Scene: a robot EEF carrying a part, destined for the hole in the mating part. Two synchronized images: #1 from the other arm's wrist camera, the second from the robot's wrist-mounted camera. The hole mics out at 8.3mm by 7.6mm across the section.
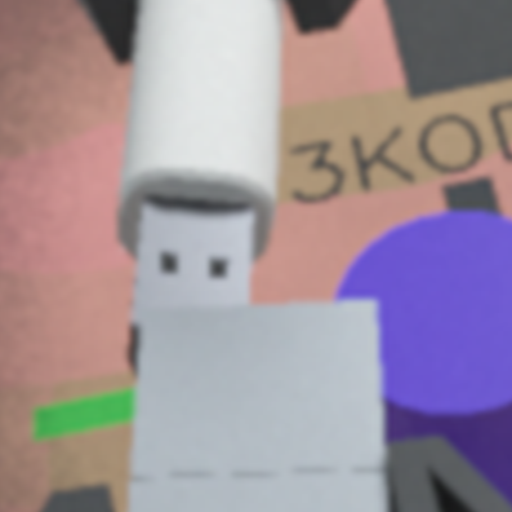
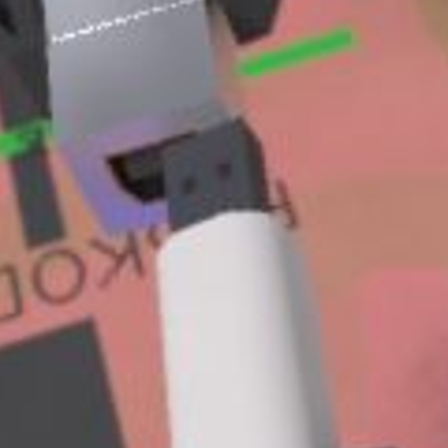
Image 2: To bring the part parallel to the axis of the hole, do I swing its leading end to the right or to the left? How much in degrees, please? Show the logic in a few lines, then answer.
Leading end at x=219, y=153
20 mm back along its center line: x=242, y=333
If it were straight, that would be at x=250, y=335
The difference has a component of 8.5 px to the left
At about 12.19 px/mm, that's 8.5 / 12.19 = 0.7 mm
Its back end leans asin(0.7 / 20) = 2° that way, so its leading end points to the right
Answer: left, 2°
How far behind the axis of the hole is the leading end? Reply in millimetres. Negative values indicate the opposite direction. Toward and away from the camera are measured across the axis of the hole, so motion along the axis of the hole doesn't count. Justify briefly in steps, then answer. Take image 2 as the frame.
Image 2: leading end at x=219, y=153, hole at x=162, y=170
Image 1: leading end at x=184, y=362, hole at x=266, y=371
Let g be the gap along the axis, d the offset away from image 2's camera, and s the offset to the right in image 2
s ≈ 5.4 mm
In image 2 it looks -0.8 mm out along the axis: 0.76 g + 0.65 d - 0.02 s = -0.8
In image 1 it looks 0.6 mm out along the axis: 0.81 g - 0.57 d - 0.15 s = 0.6
Solving: g = 0.5 mm, d = -1.7 mm
Answer: -1.7
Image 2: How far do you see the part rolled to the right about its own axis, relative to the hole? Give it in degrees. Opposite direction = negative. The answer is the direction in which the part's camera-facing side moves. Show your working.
Across its leading end, its midline runs from x=180, y=169 to x=258, y=137
Matched to the hole, that would run from x=177, y=164 to x=261, y=142
So it's rolled about 11° to the left
Answer: -11
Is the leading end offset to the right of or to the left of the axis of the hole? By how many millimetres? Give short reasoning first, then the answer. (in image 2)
Leading end at x=219, y=153, hole at x=162, y=170
Gap along the axis ≈ 0.5 mm
Pushed straight in, it lands at x=218, y=149
Its miss has a component of 59.2 px to the right
Scale that way ≈ 10.9 px/mm
Offset = 59.2 / 10.9 = 5.4 mm
Answer: right, 5.4 mm
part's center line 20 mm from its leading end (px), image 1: x=200, y=147
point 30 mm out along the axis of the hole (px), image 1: x=267, y=71
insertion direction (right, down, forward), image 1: [0.00, 0.67, -0.74]
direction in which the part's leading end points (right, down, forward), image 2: [-0.11, -0.70, 0.71]
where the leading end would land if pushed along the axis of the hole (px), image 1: x=183, y=368
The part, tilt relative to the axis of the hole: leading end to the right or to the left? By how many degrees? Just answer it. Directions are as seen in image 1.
left, 1°
